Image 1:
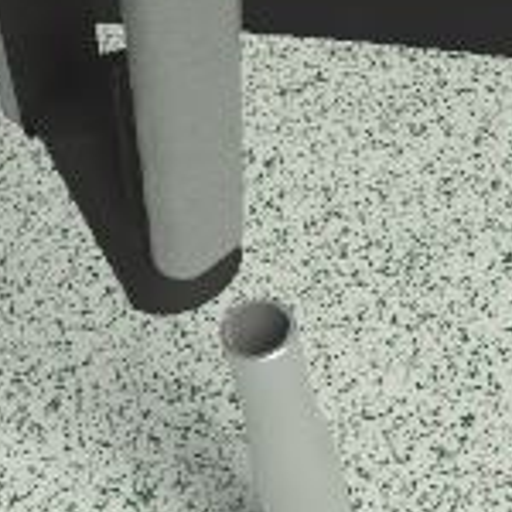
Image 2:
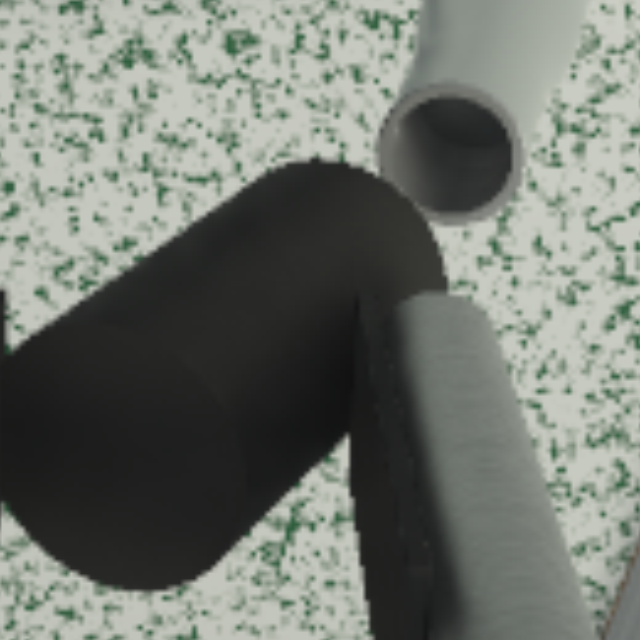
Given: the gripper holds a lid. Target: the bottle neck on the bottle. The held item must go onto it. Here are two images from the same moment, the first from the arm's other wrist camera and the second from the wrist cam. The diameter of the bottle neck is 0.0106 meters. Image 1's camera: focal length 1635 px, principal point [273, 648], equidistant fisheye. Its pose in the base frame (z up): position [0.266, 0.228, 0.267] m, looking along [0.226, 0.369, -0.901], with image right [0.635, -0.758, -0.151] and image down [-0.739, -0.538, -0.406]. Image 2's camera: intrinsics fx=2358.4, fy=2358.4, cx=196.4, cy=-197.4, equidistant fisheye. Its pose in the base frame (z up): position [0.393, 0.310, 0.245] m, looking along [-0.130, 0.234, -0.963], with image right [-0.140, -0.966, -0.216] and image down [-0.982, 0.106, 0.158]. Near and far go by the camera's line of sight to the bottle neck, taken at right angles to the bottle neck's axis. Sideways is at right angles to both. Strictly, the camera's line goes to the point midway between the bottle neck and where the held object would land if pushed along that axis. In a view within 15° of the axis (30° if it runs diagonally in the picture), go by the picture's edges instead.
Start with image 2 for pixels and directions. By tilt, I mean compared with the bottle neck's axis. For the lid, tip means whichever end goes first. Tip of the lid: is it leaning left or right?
Right.
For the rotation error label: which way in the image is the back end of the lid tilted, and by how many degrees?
Left, 13°
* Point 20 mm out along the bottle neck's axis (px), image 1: [232, 237]
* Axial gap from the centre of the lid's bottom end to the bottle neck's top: 12.0 mm
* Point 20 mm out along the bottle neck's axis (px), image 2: [413, 253]
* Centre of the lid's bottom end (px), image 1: [184, 272]
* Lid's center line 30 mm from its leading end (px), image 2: [118, 453]
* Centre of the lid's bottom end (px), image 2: [333, 275]
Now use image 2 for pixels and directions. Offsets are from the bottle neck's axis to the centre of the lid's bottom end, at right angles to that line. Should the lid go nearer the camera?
Yes
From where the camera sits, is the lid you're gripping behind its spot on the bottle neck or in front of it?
Behind
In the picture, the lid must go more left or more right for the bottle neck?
More right
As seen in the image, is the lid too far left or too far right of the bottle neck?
Too far left
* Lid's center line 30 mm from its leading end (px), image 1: [95, 97]
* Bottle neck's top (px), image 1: [257, 328]
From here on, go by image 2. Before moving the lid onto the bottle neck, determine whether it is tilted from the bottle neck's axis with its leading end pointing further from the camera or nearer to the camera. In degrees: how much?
Nearer, 6°
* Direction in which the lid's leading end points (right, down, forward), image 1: [0.31, 0.54, 0.78]
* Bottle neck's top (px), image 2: [451, 155]
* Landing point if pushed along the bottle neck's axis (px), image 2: [360, 215]
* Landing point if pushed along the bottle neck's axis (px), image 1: [201, 324]
